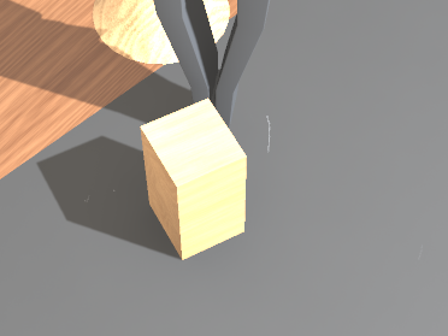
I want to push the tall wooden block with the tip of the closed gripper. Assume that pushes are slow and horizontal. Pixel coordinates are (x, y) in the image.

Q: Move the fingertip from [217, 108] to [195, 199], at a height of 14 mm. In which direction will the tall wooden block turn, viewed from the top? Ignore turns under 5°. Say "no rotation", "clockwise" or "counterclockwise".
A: clockwise
